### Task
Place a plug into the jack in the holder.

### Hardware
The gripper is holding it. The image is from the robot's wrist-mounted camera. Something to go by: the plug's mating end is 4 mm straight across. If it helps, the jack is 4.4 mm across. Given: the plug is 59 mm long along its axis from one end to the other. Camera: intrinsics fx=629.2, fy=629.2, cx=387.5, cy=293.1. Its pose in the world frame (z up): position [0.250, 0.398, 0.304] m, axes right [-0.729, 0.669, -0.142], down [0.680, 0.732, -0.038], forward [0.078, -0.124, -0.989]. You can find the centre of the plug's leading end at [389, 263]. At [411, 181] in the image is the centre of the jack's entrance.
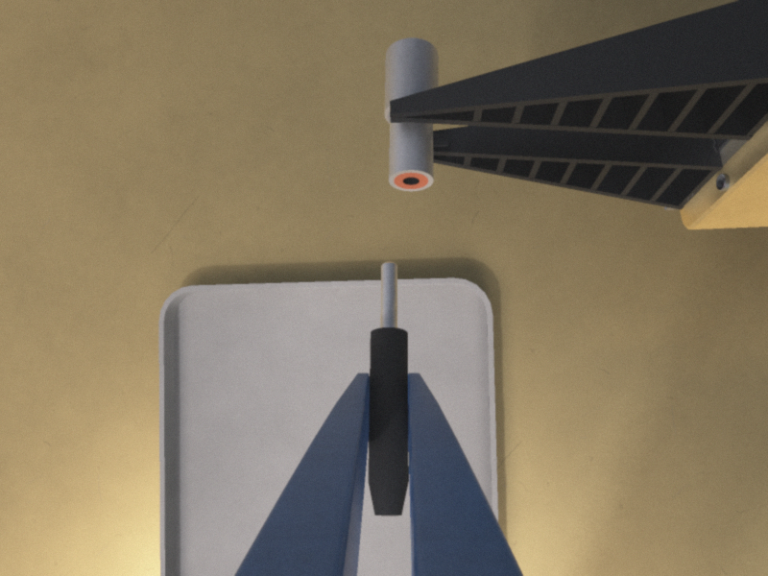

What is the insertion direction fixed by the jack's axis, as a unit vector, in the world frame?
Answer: [-0.63, -0.72, -0.27]
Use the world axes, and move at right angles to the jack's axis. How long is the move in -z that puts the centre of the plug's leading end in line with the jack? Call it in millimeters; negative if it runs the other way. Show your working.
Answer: Move right ≈ 5.3 mm, along [-0.72, 0.68, -0.12]
Move away from the camera ≈ -0.3 mm, along [0.27, 0.12, -0.95]
z: 5.3 × -0.12 + -0.3 × -0.95 = -0.4 mm
Final answer: 0.4
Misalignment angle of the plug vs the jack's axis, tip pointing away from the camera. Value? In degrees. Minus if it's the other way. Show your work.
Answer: If it were straight, the plug would be seen about 69° from end-on
It's seen about 66° from end-on
Its tail end leans 69 - 66 = 3° towards the camera, so its tip points away from the camera
Final answer: 3
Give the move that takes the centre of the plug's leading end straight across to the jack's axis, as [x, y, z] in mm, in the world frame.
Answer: [-3.9, 3.5, -0.4]
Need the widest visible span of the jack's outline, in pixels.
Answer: 17
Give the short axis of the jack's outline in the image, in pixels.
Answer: 8
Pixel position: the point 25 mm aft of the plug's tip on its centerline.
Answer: [388, 361]
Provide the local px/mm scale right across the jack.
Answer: 3.9
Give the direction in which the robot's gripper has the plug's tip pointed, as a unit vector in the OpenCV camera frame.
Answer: [0.01, -0.93, 0.36]
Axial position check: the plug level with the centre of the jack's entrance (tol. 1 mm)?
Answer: No
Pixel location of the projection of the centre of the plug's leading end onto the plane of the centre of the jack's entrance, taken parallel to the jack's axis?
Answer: [390, 181]
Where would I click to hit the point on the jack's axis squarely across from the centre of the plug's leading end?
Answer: [410, 263]
